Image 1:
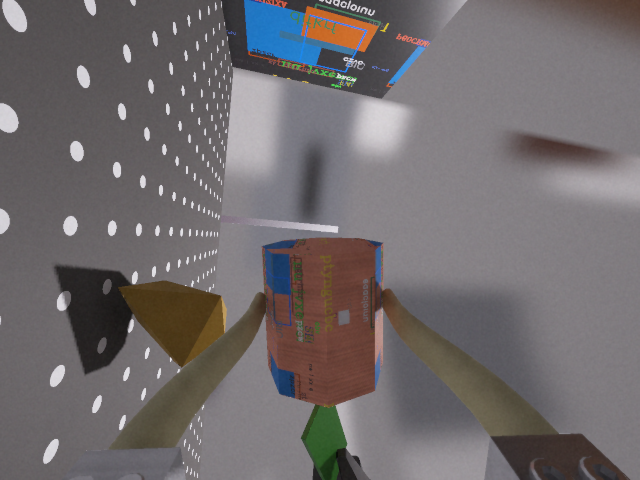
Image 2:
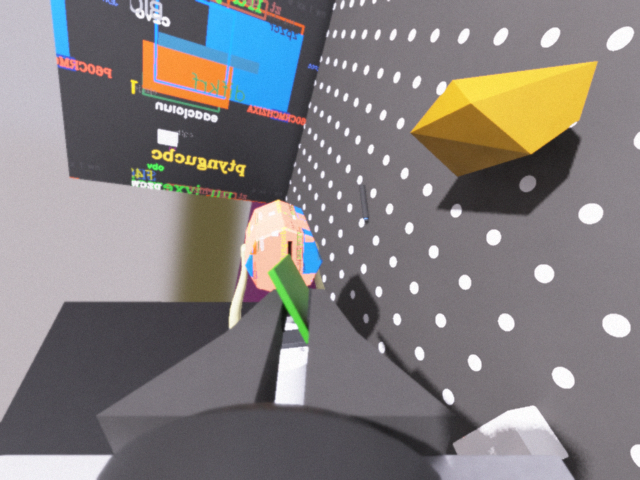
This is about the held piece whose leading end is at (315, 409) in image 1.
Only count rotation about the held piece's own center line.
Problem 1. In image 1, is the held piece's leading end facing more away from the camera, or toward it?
toward

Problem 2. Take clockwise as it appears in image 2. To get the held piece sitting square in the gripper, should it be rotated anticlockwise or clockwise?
clockwise

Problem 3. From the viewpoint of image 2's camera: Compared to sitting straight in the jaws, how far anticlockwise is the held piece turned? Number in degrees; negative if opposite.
29

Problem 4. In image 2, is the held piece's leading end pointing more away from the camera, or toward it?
away
